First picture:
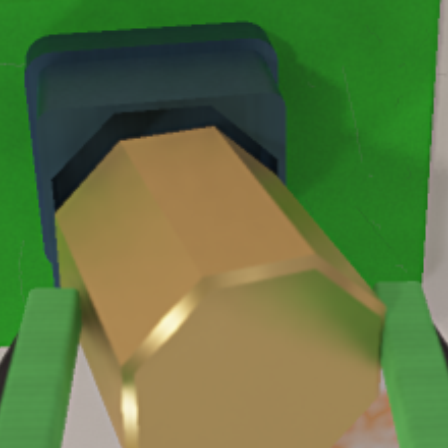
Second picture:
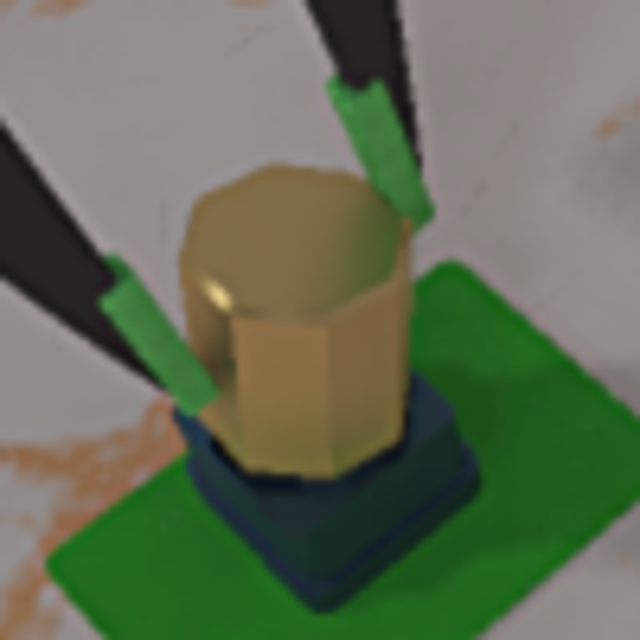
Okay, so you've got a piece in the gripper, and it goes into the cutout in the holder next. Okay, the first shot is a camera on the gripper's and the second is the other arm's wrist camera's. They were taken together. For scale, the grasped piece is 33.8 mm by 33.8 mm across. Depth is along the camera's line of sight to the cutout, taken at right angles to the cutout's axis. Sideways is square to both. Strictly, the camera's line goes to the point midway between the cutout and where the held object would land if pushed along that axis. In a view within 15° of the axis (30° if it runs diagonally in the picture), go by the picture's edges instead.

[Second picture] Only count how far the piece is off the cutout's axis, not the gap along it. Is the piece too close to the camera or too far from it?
Too close
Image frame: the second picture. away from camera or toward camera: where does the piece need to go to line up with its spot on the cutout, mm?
away from camera, 1 mm
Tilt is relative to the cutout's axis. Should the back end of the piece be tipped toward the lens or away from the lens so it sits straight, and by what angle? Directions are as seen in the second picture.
Toward the lens, 4.0°
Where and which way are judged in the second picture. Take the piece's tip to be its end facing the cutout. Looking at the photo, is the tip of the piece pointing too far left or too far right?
It's pointing too far left.
